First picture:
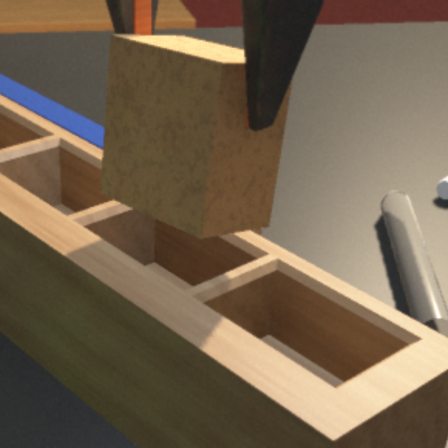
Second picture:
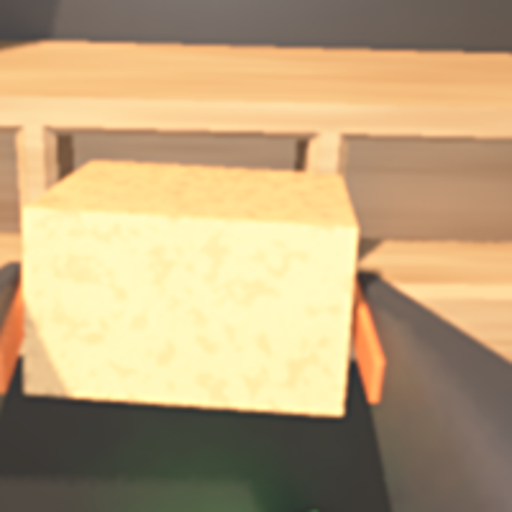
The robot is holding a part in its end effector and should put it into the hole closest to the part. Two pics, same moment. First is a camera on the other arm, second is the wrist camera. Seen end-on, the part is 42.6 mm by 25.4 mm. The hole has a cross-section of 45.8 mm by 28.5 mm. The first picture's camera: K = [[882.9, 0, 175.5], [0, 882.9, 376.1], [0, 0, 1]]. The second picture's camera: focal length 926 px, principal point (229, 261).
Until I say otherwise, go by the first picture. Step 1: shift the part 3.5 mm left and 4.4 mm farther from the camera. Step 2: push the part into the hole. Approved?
No. Swing the part's tail end 4 degrees left and 11 degrees closer to the camera, pivoting on its leading end. Then make that move, and slide it straight in.
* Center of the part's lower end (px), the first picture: (182, 210)
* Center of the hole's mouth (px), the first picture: (169, 236)
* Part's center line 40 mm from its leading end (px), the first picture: (199, 59)
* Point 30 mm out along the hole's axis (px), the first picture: (172, 136)
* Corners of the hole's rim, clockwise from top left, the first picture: (82, 220), (156, 194), (260, 253), (184, 285)
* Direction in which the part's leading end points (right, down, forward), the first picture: [-0.11, 0.89, 0.45]
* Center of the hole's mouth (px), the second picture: (182, 214)
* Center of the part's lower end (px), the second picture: (212, 239)
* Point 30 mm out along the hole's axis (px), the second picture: (177, 285)
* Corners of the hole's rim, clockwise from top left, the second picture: (53, 137), (310, 143), (300, 286), (60, 281)
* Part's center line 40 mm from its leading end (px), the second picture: (187, 307)
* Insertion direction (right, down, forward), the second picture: [-0.02, -0.41, 0.91]
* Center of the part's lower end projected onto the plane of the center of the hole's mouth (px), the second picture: (212, 217)
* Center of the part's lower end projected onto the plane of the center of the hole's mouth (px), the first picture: (180, 244)

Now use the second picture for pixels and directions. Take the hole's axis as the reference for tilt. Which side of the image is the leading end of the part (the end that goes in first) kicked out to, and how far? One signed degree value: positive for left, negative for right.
-6°
